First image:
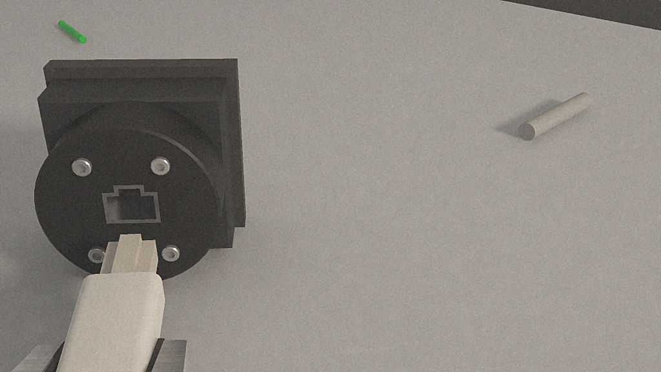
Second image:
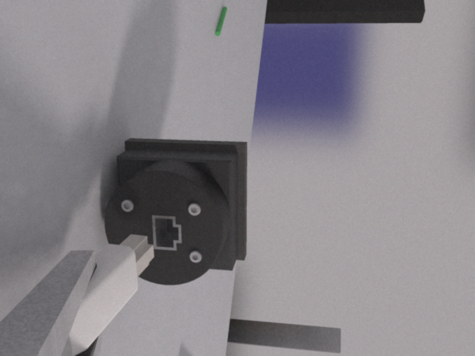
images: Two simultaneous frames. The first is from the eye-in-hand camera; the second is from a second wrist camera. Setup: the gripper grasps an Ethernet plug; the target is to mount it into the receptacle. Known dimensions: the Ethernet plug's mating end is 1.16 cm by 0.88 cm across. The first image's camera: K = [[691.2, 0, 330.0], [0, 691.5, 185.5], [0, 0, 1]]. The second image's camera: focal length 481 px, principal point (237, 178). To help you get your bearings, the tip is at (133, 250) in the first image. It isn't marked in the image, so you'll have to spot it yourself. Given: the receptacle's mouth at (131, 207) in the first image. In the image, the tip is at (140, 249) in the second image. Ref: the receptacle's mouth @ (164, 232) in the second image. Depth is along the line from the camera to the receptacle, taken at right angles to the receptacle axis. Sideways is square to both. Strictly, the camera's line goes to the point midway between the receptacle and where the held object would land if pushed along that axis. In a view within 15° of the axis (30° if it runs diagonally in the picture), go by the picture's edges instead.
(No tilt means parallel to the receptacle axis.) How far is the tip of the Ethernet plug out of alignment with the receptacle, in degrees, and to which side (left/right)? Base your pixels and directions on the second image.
6 degrees, right

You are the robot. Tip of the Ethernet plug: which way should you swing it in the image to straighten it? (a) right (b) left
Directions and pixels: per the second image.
b

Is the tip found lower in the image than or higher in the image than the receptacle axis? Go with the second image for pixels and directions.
lower

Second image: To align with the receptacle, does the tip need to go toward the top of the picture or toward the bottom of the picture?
up

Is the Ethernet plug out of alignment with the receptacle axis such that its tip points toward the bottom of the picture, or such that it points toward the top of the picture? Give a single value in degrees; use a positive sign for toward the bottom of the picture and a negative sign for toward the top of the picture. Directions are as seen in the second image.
-2
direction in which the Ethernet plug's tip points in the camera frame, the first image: [-0.09, -0.56, 0.82]
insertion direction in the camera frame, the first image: [-0.06, -0.48, 0.88]
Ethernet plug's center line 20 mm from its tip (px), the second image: (114, 275)
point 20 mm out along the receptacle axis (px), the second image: (147, 254)
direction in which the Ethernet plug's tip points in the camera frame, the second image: [0.25, -0.30, 0.92]
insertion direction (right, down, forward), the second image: [0.16, -0.27, 0.95]
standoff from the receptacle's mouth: 0.012 m
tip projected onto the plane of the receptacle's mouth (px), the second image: (150, 236)
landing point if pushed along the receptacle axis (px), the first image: (142, 226)

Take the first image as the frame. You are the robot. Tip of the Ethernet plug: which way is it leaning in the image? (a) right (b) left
b

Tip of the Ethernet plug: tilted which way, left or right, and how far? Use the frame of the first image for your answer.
4° to the left
